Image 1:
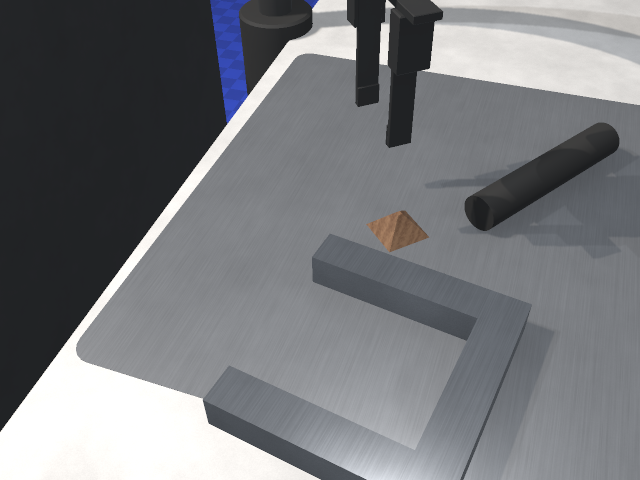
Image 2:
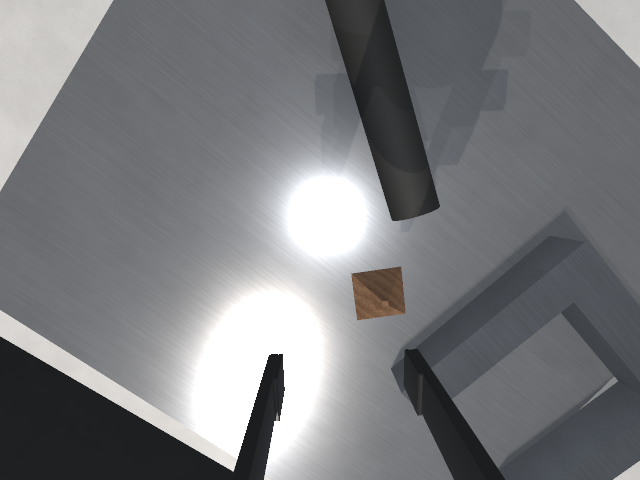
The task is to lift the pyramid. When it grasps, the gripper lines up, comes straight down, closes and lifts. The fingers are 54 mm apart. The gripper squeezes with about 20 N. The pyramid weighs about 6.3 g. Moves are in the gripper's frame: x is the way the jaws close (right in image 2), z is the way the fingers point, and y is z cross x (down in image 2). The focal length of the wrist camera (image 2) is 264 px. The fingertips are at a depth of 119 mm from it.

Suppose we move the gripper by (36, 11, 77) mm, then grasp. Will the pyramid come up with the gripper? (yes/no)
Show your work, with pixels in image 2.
Open fingertips: (345, 316) and (417, 314)
Their height above the table: 8 mm
Way in: clear.
The fingers overlap it by 9 mm from their tips.
They meet a corner or a slope.
That's too steep for friction to hold.
Answer: no
